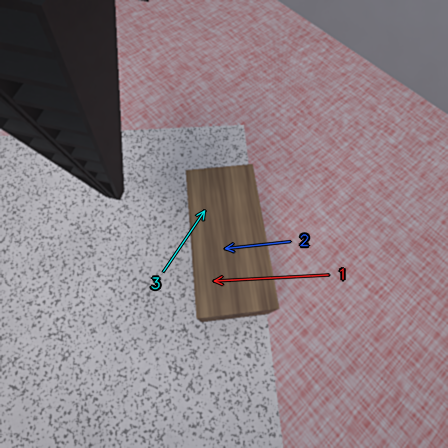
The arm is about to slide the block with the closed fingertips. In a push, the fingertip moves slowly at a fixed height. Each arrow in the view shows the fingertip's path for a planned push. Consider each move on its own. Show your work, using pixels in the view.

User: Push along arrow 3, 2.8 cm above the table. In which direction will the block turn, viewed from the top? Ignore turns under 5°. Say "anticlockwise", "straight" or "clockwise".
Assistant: Center of mass: [227, 242]
Path: [163, 271] to [204, 211]
Looking along the push, its line passes 2.5 cm left of the center of mass.
Pushing on the left turns it clockwise.
Answer: clockwise

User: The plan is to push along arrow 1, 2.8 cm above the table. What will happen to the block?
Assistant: Center of mass: [227, 242]
Path: [328, 275] to [214, 281]
Looking along the push, its line passes 2.8 cm left of the center of mass.
Pushing on the left turns it clockwise.
Answer: It slides, and turns clockwise by about 40° (seen from above).
